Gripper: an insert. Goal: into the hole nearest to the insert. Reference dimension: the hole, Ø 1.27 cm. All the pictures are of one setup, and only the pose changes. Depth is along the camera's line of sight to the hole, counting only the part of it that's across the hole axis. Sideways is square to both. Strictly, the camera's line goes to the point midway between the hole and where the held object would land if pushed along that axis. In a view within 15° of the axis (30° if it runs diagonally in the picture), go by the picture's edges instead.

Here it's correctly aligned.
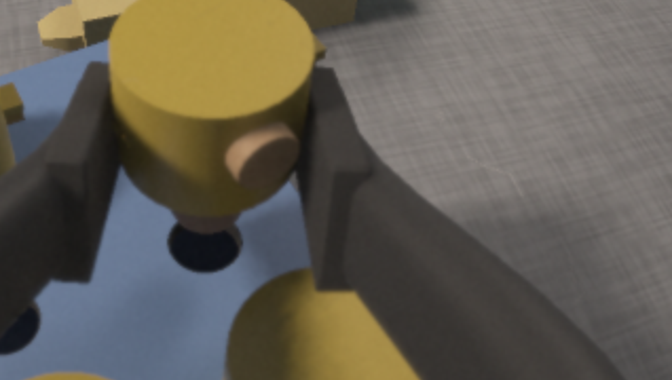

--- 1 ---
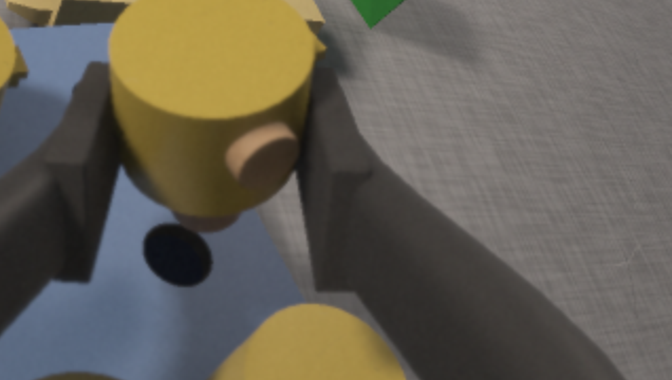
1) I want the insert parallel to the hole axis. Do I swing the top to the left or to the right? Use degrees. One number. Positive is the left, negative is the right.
-19
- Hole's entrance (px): (178, 254)
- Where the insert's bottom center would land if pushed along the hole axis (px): (178, 244)
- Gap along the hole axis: 12.8 mm

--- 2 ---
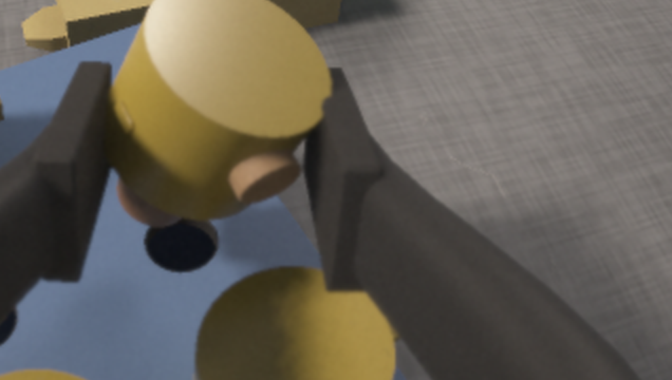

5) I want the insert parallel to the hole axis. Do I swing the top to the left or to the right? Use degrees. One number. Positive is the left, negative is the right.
21

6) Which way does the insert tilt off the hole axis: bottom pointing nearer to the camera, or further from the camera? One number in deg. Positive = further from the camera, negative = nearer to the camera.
3
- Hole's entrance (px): (181, 241)
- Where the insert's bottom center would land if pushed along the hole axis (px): (153, 239)
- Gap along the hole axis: 12.8 mm

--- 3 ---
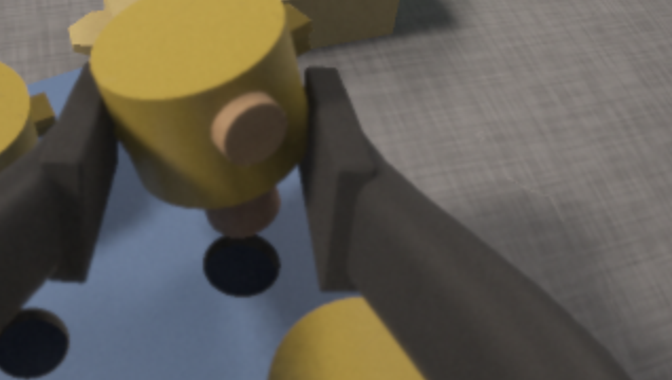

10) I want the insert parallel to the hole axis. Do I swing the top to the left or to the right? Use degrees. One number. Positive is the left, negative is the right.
-16

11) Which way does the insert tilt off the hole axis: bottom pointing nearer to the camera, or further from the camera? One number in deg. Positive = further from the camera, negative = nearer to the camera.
-5
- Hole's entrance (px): (241, 263)
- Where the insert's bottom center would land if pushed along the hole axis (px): (240, 244)
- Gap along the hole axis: 10.1 mm

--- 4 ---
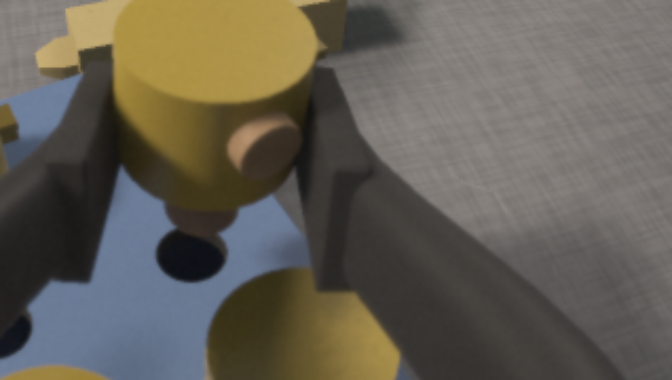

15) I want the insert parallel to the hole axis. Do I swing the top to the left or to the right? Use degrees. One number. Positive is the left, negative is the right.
3

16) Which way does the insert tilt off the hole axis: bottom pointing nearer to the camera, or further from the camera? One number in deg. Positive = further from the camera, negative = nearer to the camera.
0
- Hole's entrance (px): (191, 253)
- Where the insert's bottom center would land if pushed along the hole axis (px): (201, 268)
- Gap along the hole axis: 17.2 mm

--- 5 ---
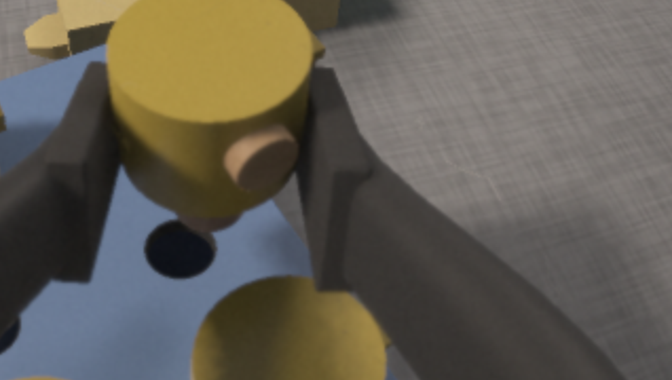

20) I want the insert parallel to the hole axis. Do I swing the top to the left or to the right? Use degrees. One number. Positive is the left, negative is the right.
-1

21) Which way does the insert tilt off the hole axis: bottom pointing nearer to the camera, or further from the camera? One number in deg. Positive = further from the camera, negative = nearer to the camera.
1
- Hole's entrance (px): (180, 248)
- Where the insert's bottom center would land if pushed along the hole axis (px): (208, 252)
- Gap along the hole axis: 15.4 mm

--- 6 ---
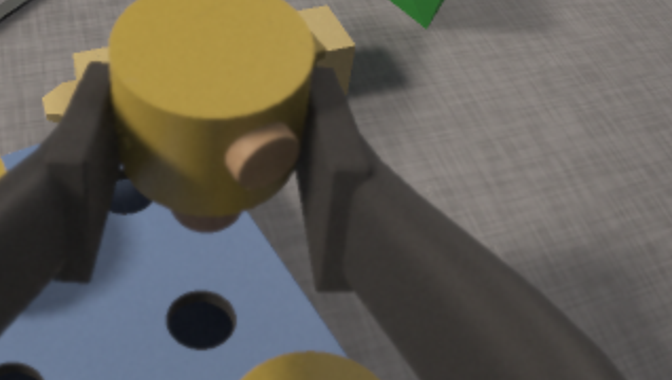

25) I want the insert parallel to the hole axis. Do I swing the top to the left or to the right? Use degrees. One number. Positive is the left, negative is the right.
0

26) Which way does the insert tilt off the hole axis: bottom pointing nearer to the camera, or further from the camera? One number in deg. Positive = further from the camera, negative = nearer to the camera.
3
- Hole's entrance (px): (201, 319)
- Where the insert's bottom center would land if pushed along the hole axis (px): (202, 293)
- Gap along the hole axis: 27.7 mm

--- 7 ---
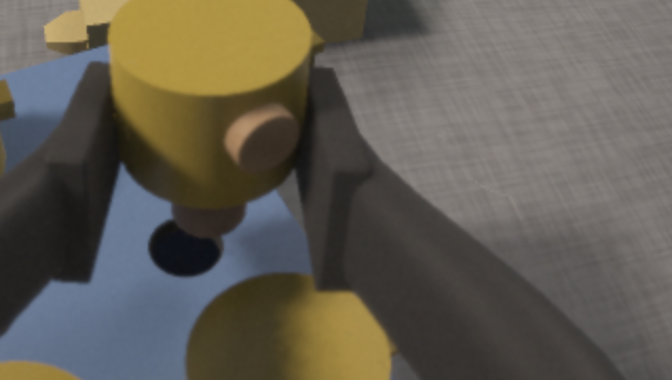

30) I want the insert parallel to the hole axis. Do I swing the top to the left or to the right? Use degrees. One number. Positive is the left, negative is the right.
-1

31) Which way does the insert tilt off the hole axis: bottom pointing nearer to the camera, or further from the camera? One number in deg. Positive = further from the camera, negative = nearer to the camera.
-4
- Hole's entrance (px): (185, 246)
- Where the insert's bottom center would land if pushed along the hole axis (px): (207, 250)
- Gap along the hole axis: 11.5 mm
